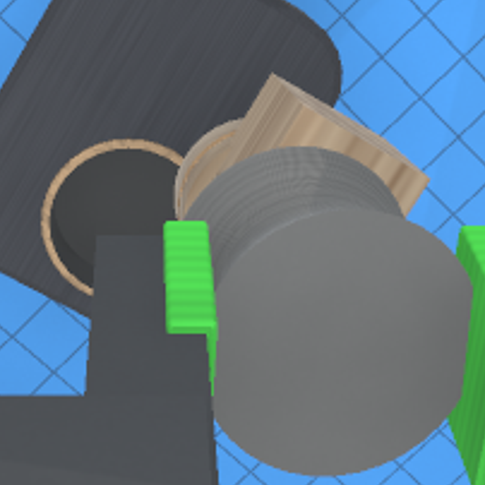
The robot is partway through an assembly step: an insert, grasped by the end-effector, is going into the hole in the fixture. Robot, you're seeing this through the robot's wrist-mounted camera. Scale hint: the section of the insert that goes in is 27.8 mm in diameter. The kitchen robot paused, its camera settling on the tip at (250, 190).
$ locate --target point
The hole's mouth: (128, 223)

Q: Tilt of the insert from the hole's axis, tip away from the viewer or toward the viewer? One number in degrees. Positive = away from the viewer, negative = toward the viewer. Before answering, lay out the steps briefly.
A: Tip at (250, 190)
50 mm back along its center line: (319, 308)
If it were straight, that would be at (287, 302)
The difference has a component of 10.5 px away from the viewer
At about 6.94 px/mm, that's 10.5 / 6.94 = 1.5 mm
Its tail end leans asin(1.5 / 50) = 2° that way, so its tip points toward the viewer
Answer: -2
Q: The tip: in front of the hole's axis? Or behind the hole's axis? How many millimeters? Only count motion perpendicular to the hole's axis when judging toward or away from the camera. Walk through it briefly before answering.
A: Tip at (250, 190), hole at (128, 223)
Gap along the axis ≈ 6.9 mm
Pushed straight in, it lands at (246, 179)
Its miss has a component of 27.1 px toward the viewer
Scale that way ≈ 5.19 px/mm
Offset = 27.1 / 5.19 = 5.2 mm
Answer: in front, 5.2 mm
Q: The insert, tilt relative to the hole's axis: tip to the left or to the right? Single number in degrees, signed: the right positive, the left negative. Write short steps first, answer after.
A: Tip at (250, 190)
50 mm back along its center line: (319, 308)
If it were straight, that would be at (287, 302)
The difference has a component of 31.0 px to the right
At about 7.48 px/mm, that's 31.0 / 7.48 = 4.1 mm
Its tail end leans asin(4.1 / 50) = 5° that way, so its tip points to the left
Answer: -5
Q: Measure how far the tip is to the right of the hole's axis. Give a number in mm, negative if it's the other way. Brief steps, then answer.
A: Tip at (250, 190), hole at (128, 223)
Gap along the axis ≈ 6.9 mm
Pushed straight in, it lands at (246, 179)
Its miss has a component of 123.2 px to the right
Scale that way ≈ 5.45 px/mm
Offset = 123.2 / 5.45 = 22.6 mm
Answer: 22.6
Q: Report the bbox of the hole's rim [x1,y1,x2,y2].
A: [49, 149, 206, 296]
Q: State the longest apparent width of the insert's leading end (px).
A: 148 px
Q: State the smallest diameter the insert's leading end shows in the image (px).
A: 137 px
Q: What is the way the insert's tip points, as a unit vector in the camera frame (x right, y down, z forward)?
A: [-0.17, -0.26, 0.95]
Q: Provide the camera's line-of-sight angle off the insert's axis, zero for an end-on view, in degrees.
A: 21°
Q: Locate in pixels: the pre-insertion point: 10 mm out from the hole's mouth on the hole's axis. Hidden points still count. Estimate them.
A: (127, 242)
